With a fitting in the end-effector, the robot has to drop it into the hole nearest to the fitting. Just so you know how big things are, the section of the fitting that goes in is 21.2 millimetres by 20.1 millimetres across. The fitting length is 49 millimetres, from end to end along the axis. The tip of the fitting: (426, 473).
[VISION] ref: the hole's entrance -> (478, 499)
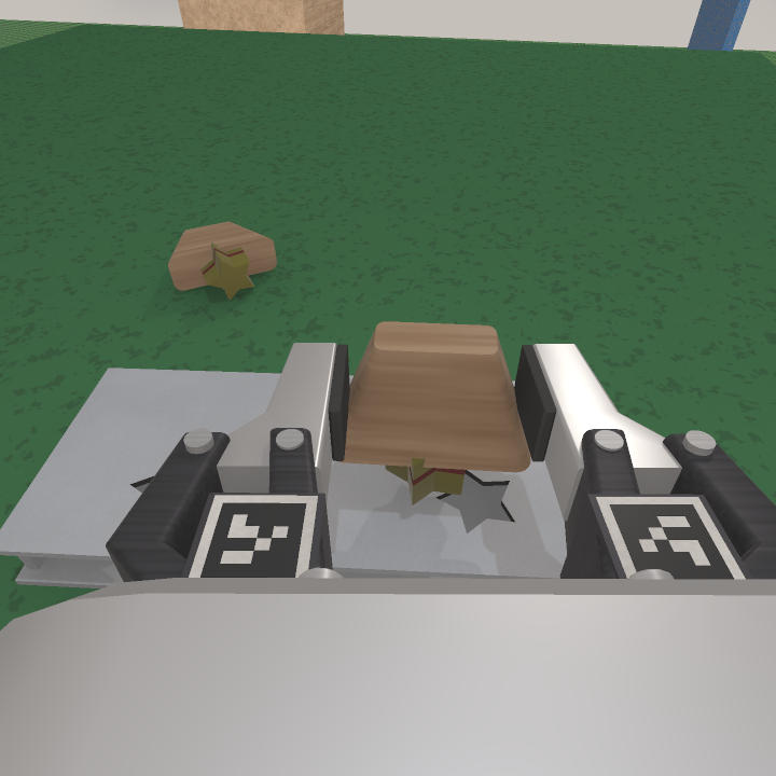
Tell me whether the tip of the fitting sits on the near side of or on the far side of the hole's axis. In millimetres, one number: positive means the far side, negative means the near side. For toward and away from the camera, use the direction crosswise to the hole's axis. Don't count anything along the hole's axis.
1.3

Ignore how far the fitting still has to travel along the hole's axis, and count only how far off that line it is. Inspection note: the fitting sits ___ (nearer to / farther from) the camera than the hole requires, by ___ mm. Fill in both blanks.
Farther from, 1.3 mm

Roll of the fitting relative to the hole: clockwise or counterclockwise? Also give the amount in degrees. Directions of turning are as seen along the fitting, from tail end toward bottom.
1 degree clockwise

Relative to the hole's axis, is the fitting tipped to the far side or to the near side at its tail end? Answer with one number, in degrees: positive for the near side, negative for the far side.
5

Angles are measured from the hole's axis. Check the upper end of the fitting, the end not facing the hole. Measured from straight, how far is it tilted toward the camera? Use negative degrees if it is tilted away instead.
5°
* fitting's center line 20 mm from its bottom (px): (429, 426)
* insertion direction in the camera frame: [0.01, 0.74, 0.67]
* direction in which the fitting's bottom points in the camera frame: [0.02, 0.67, 0.74]
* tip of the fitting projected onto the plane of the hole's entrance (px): (426, 487)
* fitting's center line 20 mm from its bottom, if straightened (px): (430, 421)
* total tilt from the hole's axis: 5 degrees
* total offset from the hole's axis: 14.4 mm
